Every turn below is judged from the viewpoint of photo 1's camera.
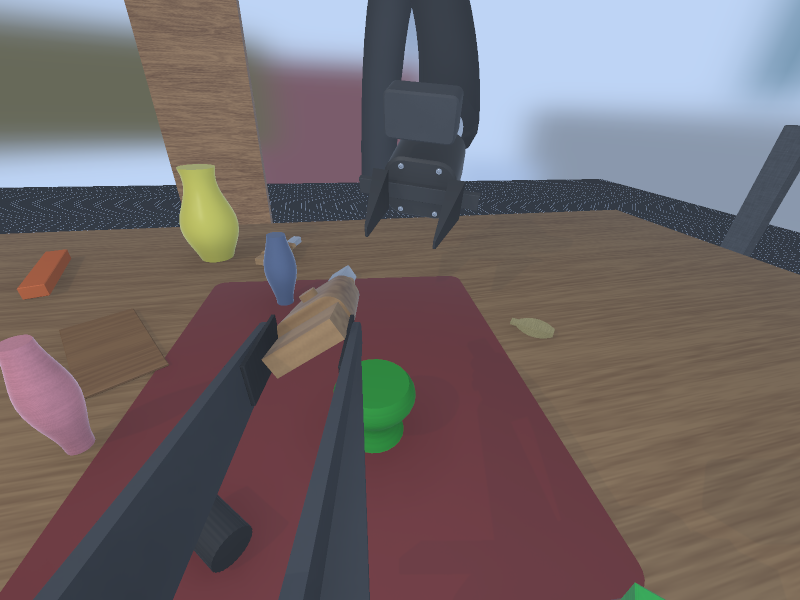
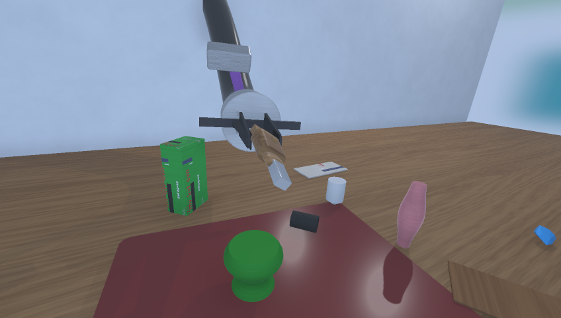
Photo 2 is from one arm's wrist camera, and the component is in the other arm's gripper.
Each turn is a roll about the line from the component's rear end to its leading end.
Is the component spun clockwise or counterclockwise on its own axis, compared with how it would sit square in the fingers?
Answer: Counterclockwise
